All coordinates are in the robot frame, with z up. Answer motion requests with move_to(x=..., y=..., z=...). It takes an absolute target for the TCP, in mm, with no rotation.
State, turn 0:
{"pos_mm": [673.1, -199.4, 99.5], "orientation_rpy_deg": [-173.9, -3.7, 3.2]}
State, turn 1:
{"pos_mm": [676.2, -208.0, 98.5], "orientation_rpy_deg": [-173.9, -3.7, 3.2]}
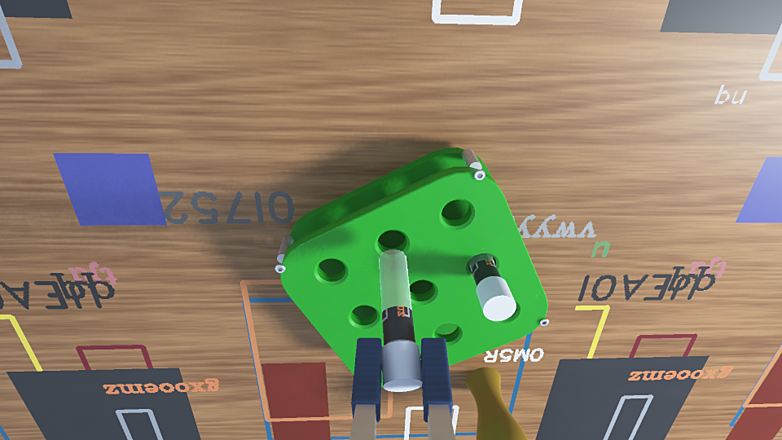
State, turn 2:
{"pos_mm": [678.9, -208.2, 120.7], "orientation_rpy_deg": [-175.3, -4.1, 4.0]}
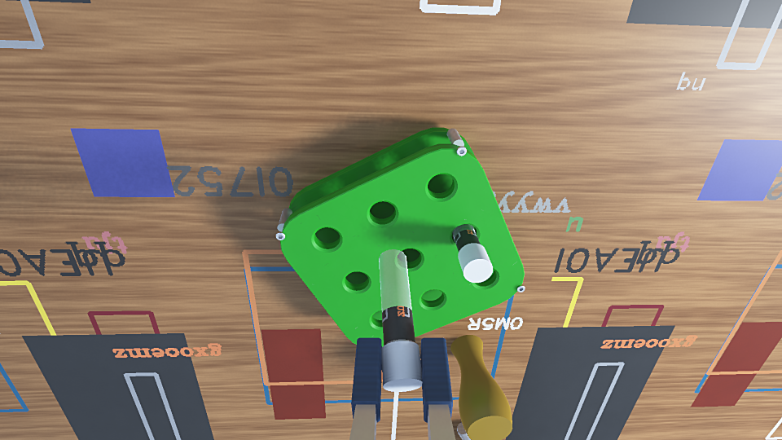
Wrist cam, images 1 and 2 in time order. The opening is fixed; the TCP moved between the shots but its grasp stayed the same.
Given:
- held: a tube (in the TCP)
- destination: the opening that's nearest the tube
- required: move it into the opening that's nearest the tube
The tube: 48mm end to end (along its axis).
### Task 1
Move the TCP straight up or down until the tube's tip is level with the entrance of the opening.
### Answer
move_to(x=678.9, y=-208.2, z=84.8)
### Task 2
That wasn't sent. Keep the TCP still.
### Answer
move_to(x=678.9, y=-208.2, z=120.7)
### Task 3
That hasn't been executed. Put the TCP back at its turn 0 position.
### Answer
move_to(x=673.1, y=-199.4, z=99.5)
